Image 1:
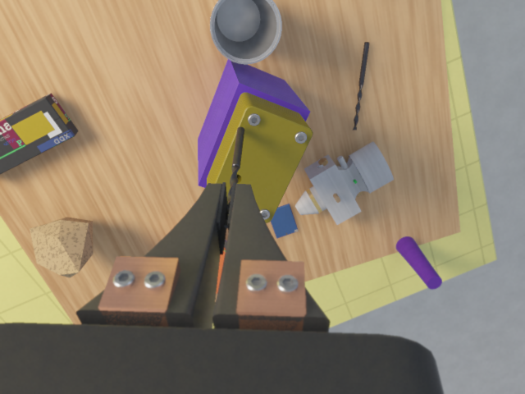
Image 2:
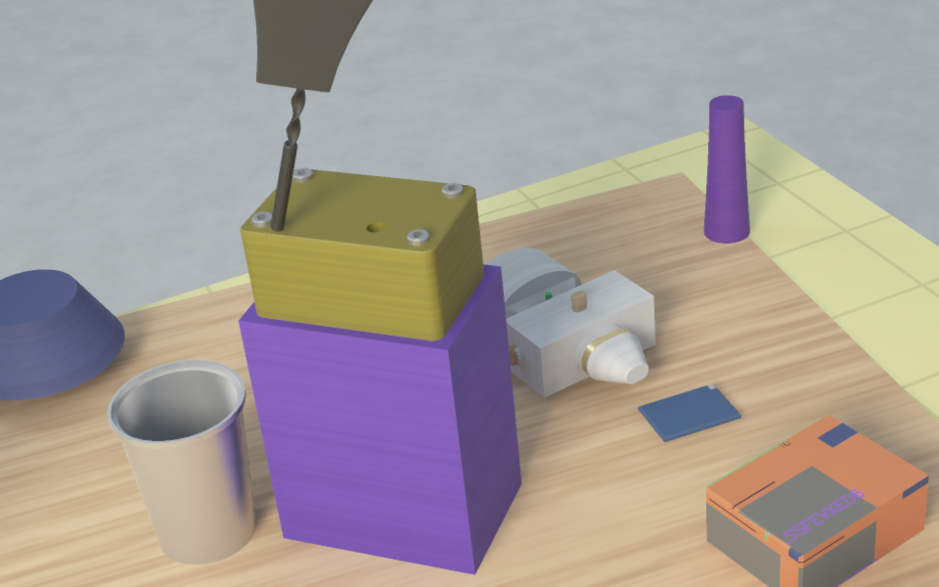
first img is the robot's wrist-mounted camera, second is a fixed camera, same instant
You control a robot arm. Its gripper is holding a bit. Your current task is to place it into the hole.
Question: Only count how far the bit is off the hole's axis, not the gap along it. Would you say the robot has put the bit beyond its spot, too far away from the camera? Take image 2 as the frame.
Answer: Yes

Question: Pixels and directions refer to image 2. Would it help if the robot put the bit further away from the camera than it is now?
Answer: No

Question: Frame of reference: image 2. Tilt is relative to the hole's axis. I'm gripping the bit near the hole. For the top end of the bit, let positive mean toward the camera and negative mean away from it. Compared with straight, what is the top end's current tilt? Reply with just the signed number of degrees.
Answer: 11.9

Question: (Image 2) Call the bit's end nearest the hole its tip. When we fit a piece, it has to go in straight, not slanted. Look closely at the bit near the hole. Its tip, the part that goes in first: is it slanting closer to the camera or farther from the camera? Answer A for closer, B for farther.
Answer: B
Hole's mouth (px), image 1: (236, 178)
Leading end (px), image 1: (241, 129)
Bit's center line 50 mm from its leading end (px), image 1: (231, 204)
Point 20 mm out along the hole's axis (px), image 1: (240, 197)
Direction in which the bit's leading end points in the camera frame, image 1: [0.04, -0.69, 0.72]
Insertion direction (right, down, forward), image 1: [-0.14, -0.45, 0.88]
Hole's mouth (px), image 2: (376, 227)
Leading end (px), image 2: (277, 228)
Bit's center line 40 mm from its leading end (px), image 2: (297, 104)
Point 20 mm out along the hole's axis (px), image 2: (366, 159)
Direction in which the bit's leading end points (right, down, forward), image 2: [-0.21, 0.73, 0.65]
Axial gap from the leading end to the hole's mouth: 1.4 mm
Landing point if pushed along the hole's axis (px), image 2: (277, 232)
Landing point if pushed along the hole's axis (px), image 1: (240, 128)

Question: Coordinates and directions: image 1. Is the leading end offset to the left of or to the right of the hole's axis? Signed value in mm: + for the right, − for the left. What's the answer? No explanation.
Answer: 7.5

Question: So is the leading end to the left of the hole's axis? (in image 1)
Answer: No
